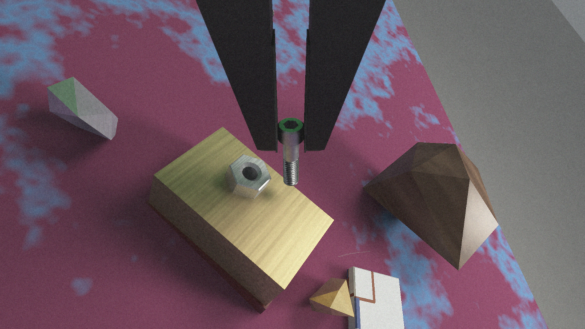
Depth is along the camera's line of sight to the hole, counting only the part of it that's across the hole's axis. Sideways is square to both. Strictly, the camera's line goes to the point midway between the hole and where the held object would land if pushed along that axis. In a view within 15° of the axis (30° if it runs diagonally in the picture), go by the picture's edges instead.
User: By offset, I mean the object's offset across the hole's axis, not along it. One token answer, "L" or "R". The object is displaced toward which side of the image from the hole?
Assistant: R

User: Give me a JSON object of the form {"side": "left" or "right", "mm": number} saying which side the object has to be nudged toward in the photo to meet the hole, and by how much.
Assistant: {"side": "left", "mm": 15.1}

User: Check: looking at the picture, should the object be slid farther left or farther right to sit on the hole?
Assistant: Farther left

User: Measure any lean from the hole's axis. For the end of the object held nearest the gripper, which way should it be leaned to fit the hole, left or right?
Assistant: right
